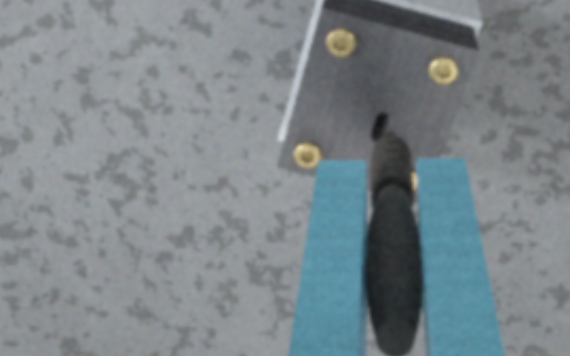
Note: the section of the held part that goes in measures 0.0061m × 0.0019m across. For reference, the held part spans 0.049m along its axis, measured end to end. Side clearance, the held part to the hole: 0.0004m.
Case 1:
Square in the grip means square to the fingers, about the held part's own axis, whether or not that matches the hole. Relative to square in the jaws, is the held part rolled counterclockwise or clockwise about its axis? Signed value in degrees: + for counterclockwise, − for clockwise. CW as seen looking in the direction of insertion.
0

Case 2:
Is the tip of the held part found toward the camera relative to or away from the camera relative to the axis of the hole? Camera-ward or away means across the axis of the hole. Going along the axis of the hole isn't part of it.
away

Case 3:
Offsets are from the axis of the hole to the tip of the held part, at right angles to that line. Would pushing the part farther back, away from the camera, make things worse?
Yes

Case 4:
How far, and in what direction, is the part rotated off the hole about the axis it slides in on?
17 degrees counterclockwise

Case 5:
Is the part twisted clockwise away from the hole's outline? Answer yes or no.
No

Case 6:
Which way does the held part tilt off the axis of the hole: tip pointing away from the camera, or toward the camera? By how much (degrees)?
away, 2°

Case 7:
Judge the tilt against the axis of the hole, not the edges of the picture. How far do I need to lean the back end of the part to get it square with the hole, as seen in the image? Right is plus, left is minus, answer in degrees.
-2°

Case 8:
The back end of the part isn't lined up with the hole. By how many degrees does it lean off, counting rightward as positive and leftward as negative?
+2°
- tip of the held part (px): (391, 144)
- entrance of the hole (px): (379, 127)
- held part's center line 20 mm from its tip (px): (392, 205)
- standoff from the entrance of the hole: 2.1 mm
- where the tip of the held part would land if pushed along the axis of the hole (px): (391, 138)
